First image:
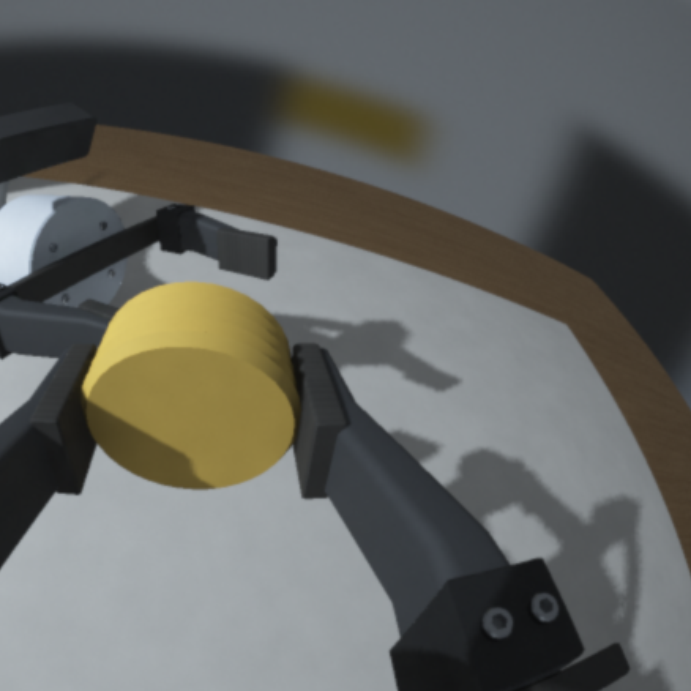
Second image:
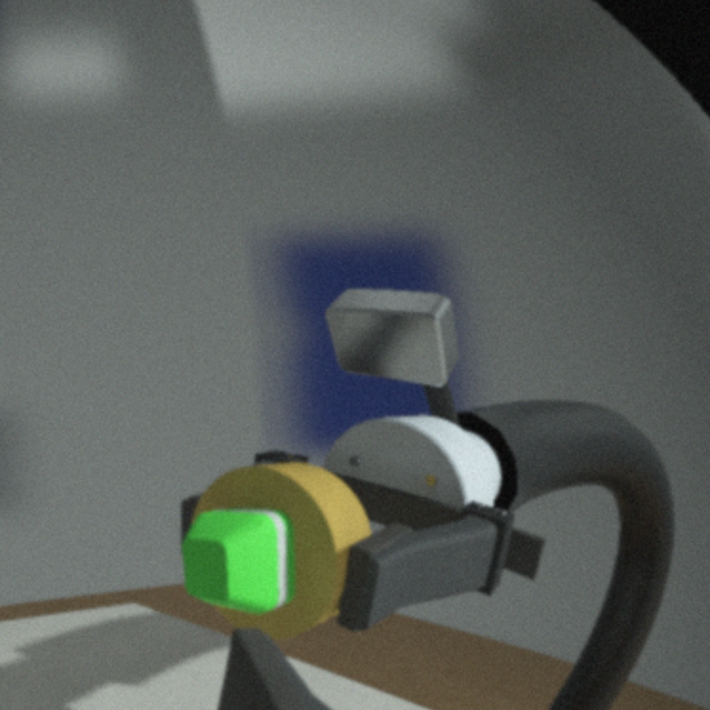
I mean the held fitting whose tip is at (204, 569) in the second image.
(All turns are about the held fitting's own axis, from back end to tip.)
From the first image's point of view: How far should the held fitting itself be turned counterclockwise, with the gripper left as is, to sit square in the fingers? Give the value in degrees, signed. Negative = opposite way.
11

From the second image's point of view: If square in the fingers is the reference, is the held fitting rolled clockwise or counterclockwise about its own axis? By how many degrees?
Counterclockwise, 11°

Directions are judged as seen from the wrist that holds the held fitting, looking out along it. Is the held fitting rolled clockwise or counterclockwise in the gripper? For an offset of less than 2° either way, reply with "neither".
Clockwise

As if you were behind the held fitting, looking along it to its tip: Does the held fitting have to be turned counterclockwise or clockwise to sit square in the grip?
Counterclockwise
